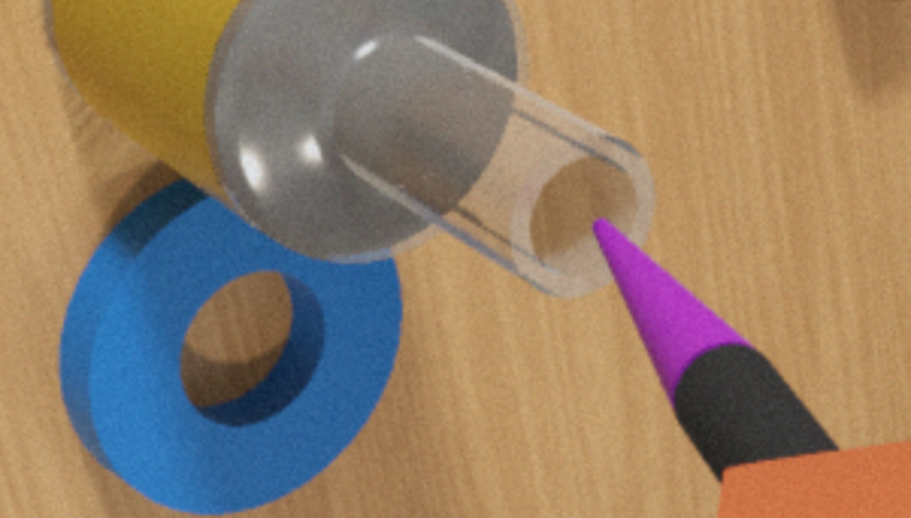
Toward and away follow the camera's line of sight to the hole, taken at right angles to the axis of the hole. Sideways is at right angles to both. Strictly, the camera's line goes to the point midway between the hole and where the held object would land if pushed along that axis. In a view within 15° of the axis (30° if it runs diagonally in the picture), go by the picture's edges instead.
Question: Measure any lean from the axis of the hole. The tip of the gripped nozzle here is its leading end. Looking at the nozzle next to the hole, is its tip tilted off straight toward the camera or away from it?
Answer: Its tip is tilted off away from the camera.
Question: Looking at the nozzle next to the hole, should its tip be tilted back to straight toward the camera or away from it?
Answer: Its tip should be tilted back toward the camera.
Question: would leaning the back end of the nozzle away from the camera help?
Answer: yes
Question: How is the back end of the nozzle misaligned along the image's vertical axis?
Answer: Tilted down
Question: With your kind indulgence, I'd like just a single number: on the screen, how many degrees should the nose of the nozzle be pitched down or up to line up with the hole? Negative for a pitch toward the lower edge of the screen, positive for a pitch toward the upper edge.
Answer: -11°
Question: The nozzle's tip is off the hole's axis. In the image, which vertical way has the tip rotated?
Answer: Up
